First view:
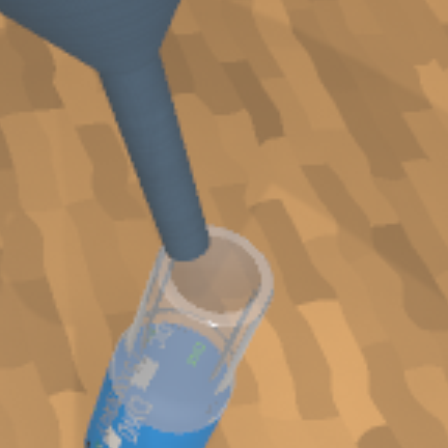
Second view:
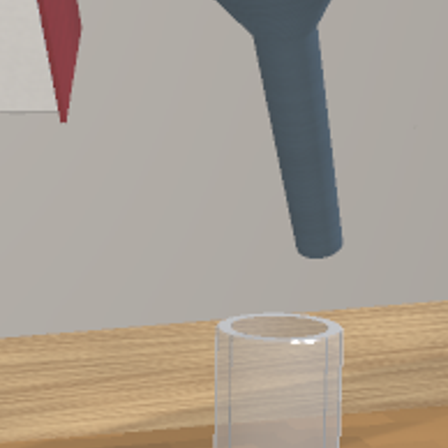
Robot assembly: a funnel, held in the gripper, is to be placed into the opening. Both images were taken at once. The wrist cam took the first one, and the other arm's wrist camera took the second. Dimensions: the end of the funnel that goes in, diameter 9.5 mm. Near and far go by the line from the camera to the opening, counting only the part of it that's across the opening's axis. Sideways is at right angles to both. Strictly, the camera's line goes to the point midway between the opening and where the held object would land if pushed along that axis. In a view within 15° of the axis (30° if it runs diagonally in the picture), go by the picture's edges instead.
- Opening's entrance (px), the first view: (215, 273)
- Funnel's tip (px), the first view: (187, 244)
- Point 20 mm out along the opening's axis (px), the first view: (244, 206)
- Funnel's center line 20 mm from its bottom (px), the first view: (157, 153)
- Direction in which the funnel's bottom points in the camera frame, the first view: [0.29, 0.75, 0.59]
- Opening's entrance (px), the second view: (279, 326)
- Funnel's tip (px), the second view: (319, 244)
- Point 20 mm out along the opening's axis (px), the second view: (282, 209)
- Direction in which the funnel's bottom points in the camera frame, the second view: [0.13, 0.78, 0.62]
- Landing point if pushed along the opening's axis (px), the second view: (317, 338)
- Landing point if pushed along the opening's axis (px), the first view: (168, 295)
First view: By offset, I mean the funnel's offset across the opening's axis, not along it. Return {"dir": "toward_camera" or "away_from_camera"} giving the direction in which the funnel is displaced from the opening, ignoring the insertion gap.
{"dir": "toward_camera"}
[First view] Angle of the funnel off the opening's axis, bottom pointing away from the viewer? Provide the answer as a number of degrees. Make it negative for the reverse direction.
-1
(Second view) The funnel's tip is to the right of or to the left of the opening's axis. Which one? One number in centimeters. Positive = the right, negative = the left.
0.63
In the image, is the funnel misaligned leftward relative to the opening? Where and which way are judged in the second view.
No
